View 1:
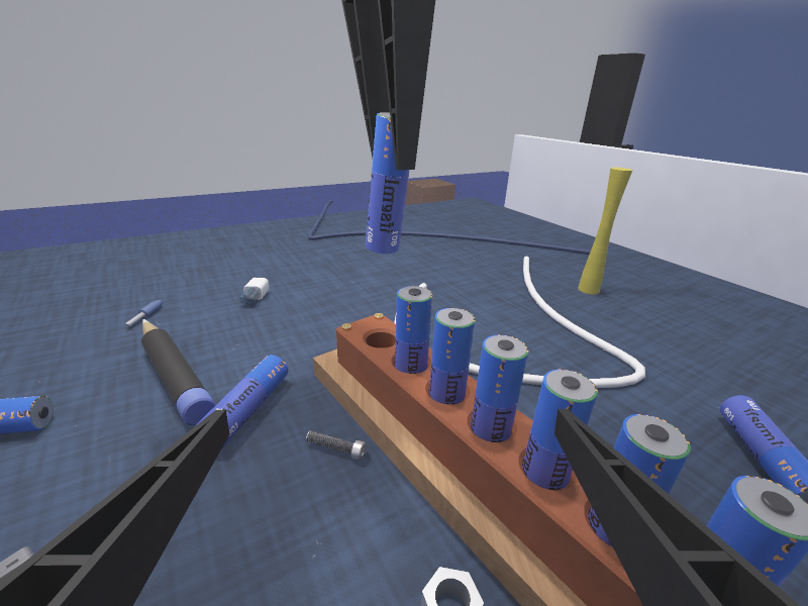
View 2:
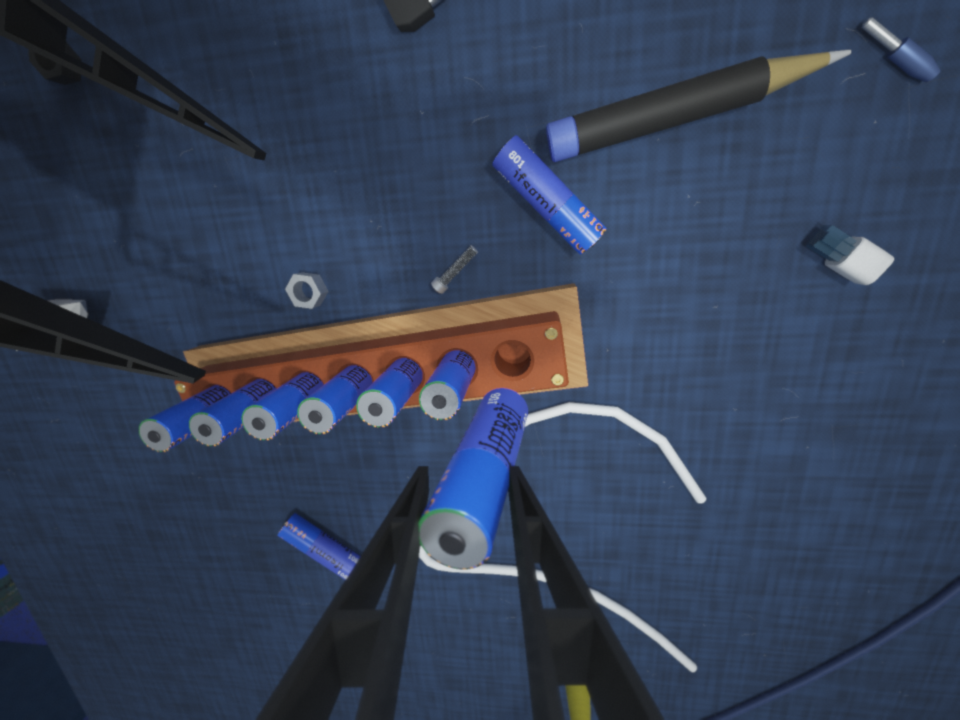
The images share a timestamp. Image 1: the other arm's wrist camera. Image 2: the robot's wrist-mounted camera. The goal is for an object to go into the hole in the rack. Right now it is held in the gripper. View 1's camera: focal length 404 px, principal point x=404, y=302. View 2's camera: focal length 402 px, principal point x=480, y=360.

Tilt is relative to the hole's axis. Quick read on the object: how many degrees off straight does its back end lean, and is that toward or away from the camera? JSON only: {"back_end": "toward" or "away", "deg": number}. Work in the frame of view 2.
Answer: {"back_end": "away", "deg": 4}

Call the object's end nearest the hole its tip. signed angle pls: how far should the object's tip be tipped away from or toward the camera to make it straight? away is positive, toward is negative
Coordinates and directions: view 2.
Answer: +4°

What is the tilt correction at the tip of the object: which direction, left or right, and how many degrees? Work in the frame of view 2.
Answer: Left, 6°

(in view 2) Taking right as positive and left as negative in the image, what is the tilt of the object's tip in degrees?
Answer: 6°
